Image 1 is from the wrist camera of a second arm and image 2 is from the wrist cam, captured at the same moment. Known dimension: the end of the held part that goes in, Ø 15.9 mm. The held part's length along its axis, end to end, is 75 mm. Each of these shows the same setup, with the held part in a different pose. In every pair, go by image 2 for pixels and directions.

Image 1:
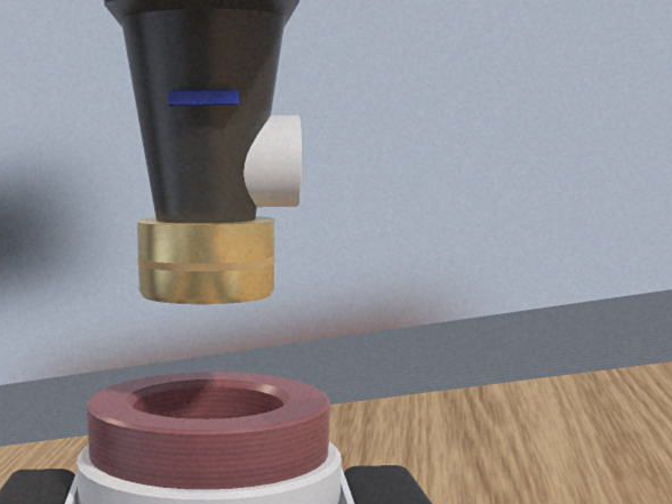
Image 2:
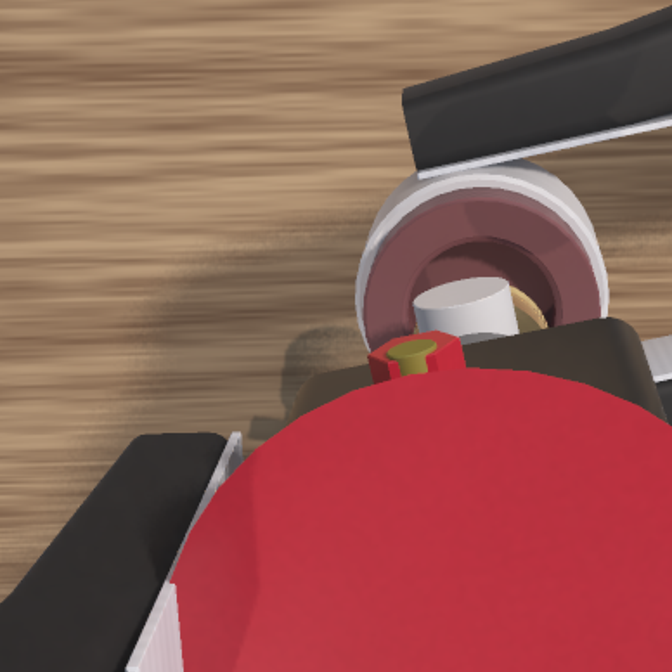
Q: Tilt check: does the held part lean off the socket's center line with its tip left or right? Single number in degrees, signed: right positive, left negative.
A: 0

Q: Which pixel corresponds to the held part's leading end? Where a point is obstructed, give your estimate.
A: (481, 345)

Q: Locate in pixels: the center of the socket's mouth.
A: (481, 315)

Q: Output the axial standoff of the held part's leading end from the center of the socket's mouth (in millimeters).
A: 12.5

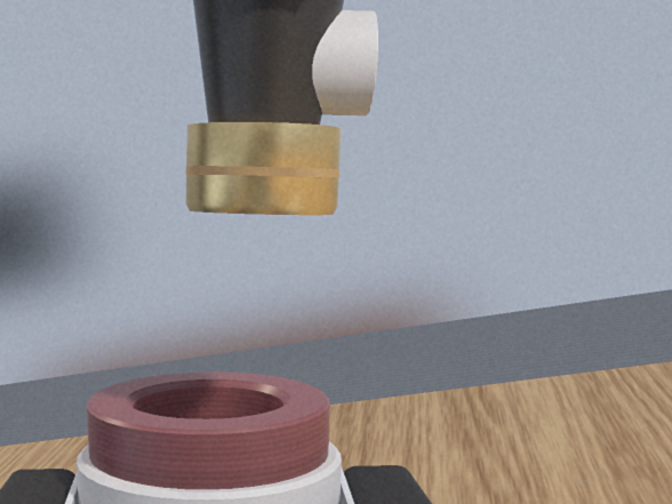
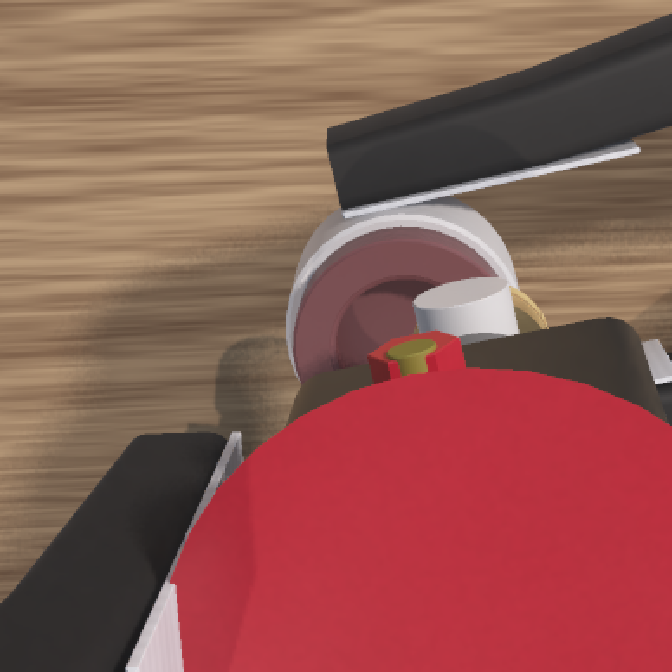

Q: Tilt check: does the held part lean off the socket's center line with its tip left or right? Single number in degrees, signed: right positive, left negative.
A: +3

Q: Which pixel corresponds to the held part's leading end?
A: (481, 345)

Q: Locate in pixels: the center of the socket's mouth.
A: (405, 348)

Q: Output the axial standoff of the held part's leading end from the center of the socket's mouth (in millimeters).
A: 22.6

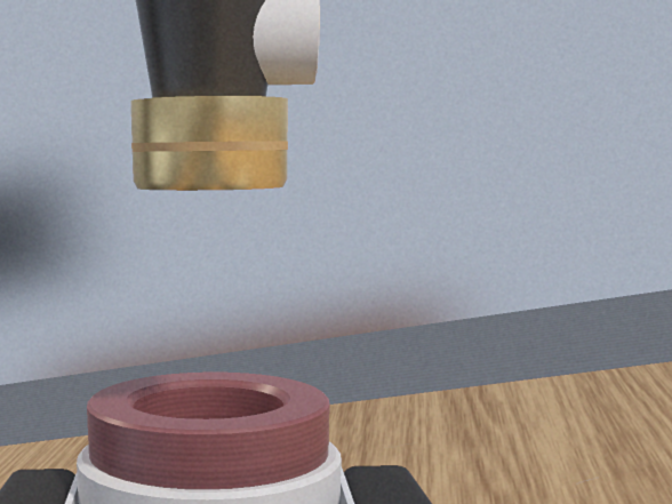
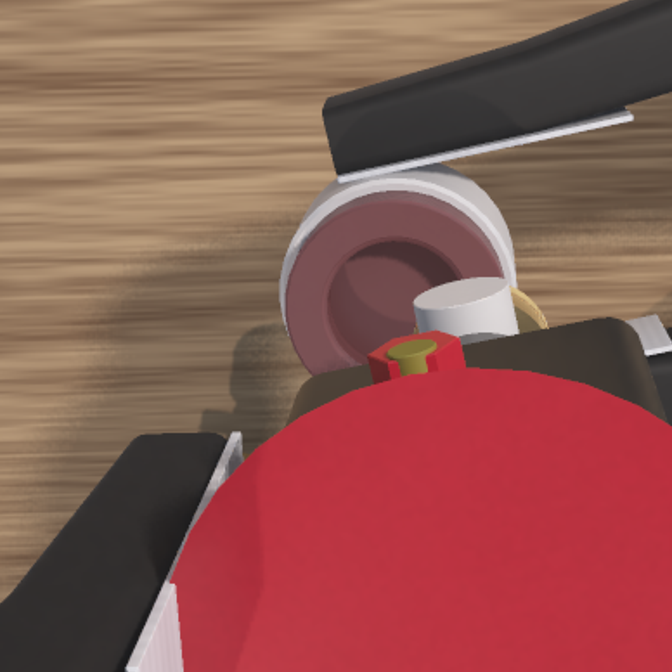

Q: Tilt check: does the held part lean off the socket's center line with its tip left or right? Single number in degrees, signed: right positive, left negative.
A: 0

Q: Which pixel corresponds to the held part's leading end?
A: (481, 345)

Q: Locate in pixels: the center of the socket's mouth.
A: (395, 310)

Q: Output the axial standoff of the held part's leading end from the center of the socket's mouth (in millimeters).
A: 25.3

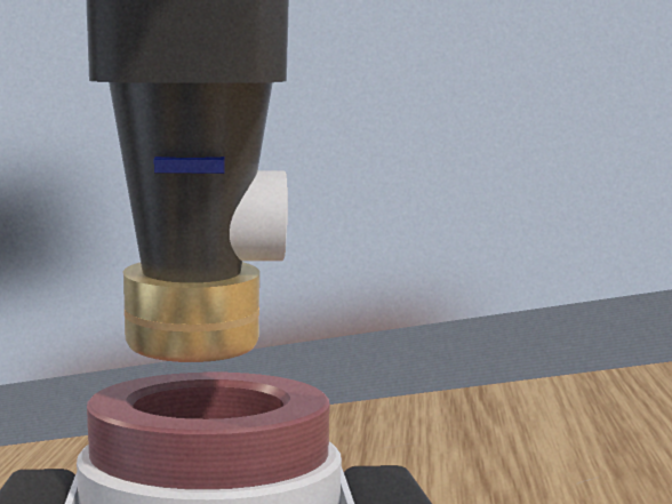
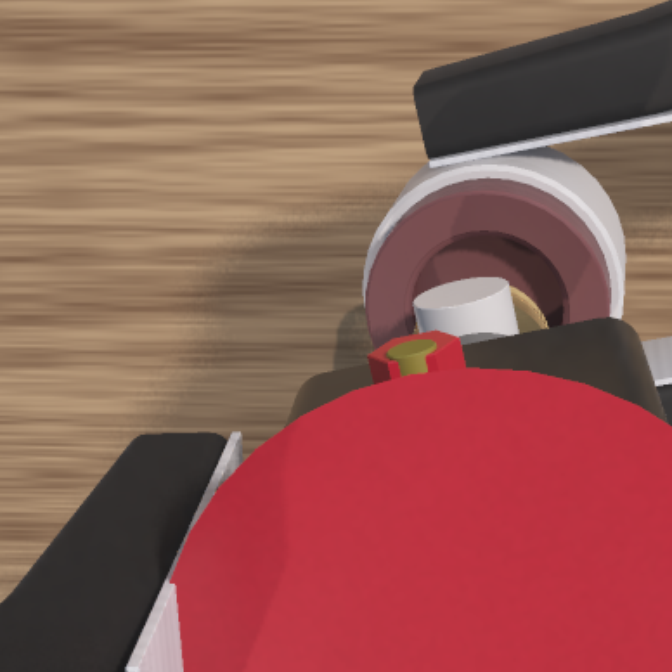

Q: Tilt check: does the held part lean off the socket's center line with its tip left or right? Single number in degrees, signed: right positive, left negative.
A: -5

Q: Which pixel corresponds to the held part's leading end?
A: (481, 345)

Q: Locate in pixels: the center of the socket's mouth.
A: (486, 311)

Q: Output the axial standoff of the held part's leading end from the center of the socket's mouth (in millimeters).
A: 6.7
